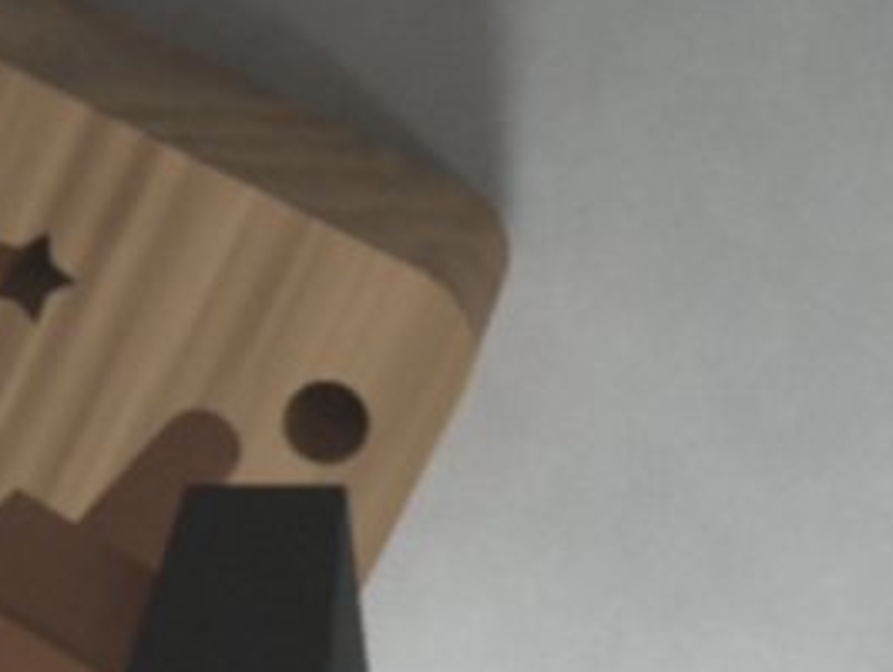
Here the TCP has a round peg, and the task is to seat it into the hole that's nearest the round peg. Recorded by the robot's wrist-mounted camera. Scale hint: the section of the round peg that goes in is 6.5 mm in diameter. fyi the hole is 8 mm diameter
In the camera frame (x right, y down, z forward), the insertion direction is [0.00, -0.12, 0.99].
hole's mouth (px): x=325, y=421
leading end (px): x=199, y=449
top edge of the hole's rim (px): x=324, y=379
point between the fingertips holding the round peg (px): x=82, y=597
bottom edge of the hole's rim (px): x=326, y=463
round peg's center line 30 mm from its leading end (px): x=41, y=639
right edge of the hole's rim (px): x=368, y=421
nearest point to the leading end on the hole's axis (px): x=258, y=535
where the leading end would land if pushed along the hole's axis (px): x=277, y=349
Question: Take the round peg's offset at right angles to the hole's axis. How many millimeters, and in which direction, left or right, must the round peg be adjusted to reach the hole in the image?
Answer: 4.3 mm, right
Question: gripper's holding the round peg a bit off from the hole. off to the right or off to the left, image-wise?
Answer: to the left
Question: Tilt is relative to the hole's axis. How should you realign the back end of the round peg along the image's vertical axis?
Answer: Tilt it up
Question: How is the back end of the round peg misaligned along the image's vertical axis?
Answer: Tilted down
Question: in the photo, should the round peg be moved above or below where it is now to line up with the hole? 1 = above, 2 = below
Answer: 2
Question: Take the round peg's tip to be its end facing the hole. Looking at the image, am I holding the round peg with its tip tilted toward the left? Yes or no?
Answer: No
